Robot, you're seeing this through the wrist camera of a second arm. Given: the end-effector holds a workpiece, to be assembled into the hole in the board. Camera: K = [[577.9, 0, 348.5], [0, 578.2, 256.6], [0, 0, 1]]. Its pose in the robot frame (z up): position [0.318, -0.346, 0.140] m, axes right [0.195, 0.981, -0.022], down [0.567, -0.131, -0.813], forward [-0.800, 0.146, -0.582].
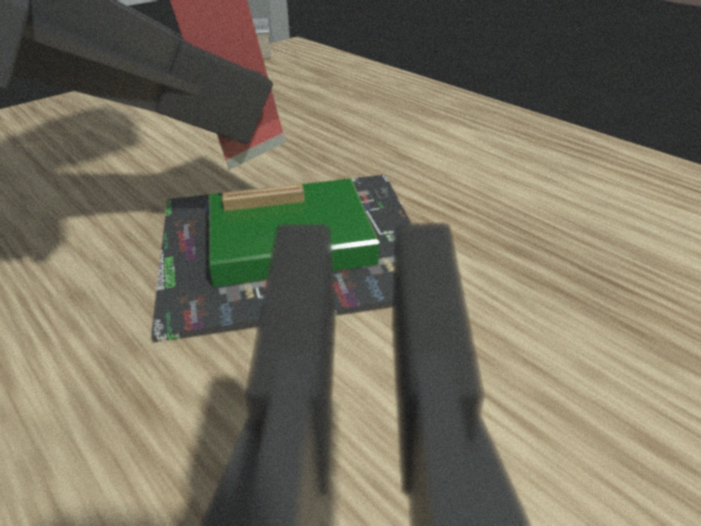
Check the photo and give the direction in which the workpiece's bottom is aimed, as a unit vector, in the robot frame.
[0.01, 0.16, -0.99]

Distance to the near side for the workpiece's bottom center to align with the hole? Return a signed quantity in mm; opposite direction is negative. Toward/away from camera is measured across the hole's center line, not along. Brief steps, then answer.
Bottom at (258, 155), hole at (262, 191)
Gap along the axis ≈ 13.6 mm
Pushed straight in, it lands at (262, 188)
Its miss has a component of 3.2 px to the far side
Scale that way ≈ 1.25 px/mm
Offset = 3.2 / 1.25 = 2.6 mm
So: 2.6

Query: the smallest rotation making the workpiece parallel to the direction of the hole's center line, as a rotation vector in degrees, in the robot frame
[-9, 1, 0]

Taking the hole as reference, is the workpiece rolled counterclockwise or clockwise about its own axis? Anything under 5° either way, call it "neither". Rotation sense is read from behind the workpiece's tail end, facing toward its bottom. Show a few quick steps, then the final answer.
Across its bottom, its midline runs from (230, 169) to (284, 142)
Matched to the hole, that would run from (226, 163) to (289, 147)
So it's rolled about 27° counterclockwise
So: Counterclockwise

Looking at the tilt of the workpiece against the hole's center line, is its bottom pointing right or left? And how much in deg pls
Right, 9°

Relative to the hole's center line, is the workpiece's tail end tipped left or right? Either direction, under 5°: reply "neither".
Left

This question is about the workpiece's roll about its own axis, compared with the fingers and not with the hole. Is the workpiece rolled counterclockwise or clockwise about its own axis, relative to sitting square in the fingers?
Counterclockwise

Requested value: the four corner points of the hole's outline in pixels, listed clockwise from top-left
(227, 194), (297, 186), (297, 188), (227, 196)

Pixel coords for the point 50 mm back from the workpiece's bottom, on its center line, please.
(215, 16)

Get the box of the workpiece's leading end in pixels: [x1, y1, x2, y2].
[230, 142, 284, 169]

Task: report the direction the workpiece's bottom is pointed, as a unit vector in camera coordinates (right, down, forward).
[0.18, 0.79, 0.59]

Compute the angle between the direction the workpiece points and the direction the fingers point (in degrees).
50°

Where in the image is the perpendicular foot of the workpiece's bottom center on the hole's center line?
(258, 158)
